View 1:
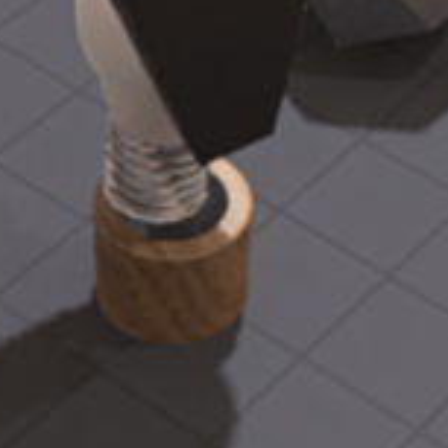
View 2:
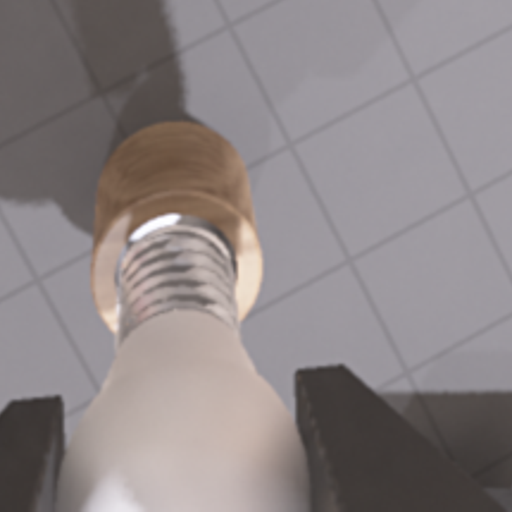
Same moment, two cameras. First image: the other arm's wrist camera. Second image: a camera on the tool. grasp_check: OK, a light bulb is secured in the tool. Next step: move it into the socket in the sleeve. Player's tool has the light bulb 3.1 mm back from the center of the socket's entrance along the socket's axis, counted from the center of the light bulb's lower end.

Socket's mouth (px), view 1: [171, 200]
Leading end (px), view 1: [155, 190]
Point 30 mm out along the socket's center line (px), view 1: [171, 26]
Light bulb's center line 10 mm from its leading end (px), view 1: [161, 132]
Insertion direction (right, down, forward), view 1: [0.01, 0.63, 0.77]
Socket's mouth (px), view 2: [176, 274]
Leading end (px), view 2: [175, 271]
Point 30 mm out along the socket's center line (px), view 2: [185, 476]
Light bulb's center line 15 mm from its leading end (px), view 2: [179, 375]
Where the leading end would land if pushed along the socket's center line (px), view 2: [175, 255]
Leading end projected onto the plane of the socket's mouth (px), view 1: [155, 206]

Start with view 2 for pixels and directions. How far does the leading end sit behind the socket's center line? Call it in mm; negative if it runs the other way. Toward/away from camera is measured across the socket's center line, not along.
-2

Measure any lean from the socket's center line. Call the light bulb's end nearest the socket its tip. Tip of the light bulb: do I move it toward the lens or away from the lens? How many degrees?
Away from the lens, 6°

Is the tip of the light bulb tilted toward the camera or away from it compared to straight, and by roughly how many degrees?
Toward the camera, 6°
